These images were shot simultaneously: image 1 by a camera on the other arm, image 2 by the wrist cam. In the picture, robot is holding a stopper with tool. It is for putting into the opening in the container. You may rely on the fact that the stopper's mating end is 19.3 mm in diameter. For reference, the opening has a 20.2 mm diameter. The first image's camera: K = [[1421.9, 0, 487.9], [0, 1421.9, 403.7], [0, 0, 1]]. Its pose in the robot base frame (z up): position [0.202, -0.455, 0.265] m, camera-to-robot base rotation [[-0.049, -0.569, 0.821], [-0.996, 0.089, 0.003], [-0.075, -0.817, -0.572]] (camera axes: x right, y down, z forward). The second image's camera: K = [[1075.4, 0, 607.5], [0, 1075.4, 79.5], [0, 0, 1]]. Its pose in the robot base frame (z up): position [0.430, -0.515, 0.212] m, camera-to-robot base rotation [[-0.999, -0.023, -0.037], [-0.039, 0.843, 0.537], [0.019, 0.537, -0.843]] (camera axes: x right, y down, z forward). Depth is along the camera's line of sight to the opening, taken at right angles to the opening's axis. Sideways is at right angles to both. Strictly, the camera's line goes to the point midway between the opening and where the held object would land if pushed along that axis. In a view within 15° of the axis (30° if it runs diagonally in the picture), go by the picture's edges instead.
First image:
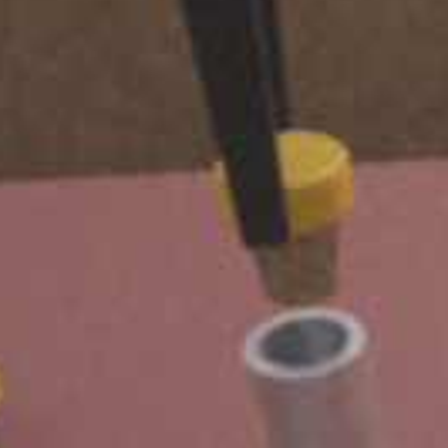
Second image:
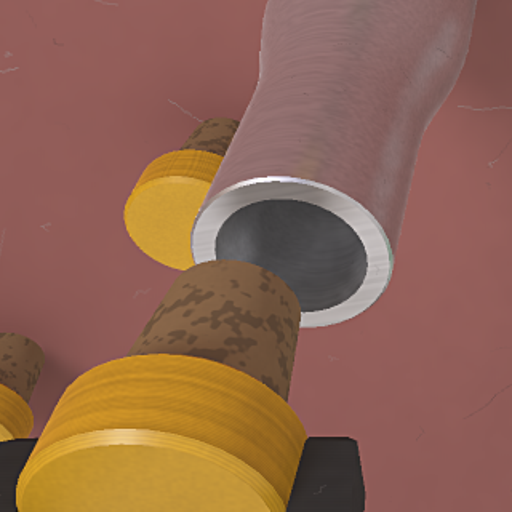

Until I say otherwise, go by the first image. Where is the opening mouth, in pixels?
[303, 341]
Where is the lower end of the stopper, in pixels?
[302, 288]
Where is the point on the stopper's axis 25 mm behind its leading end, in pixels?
[284, 183]
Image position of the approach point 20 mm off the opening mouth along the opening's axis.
[289, 260]
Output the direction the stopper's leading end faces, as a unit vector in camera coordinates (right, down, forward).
[0.08, 0.82, 0.57]
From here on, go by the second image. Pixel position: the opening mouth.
[291, 257]
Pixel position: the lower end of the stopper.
[235, 308]
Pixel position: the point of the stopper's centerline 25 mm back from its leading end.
[170, 478]
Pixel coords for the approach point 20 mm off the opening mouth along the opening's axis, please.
[253, 372]
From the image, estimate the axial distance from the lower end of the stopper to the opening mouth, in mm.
10.7 mm
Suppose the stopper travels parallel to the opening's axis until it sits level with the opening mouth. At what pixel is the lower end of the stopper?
[257, 251]
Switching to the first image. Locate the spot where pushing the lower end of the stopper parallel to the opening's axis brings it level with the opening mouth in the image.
[310, 329]
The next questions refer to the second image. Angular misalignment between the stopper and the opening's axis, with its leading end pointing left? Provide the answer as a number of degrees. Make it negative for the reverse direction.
0
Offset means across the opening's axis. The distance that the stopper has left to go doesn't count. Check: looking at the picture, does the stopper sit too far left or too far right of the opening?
Too far left
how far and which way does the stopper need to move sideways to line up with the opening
4.5 mm right
